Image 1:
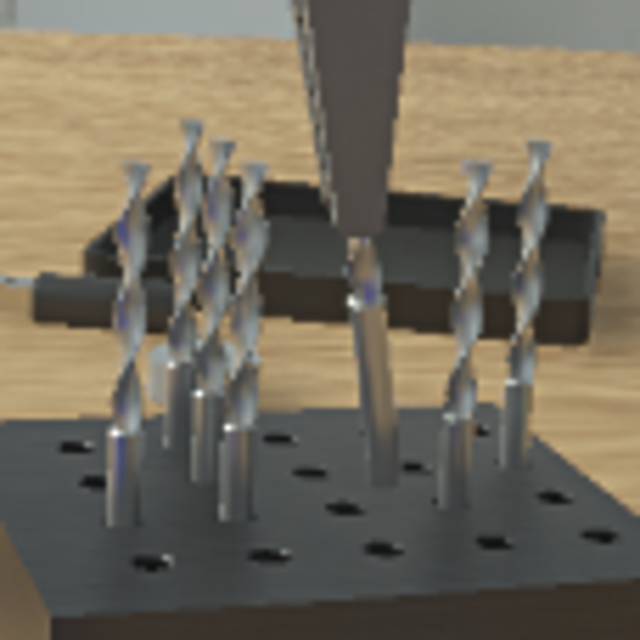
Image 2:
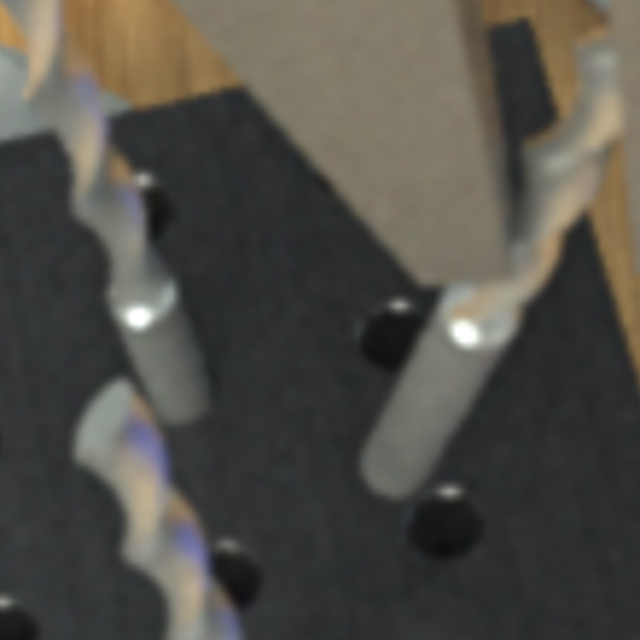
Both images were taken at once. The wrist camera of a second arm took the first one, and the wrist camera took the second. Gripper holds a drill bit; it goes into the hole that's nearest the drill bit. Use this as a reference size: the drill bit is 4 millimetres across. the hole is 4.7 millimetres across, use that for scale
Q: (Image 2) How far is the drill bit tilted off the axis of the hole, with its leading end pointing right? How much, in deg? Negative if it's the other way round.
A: -15
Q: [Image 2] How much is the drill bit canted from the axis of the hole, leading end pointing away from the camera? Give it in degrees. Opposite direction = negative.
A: 14
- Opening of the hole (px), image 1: [383, 549]
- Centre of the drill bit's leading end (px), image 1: [385, 482]
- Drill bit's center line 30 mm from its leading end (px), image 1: [363, 265]
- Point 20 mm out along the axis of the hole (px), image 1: [394, 386]
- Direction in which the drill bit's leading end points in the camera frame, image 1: [0.12, 0.82, 0.56]
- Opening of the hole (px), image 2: [444, 524]
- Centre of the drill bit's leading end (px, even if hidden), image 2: [393, 466]
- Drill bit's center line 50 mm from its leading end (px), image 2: [598, 98]
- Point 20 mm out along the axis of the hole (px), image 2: [404, 355]
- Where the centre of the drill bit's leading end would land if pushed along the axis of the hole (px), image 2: [409, 525]
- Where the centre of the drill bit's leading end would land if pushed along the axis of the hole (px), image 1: [381, 542]
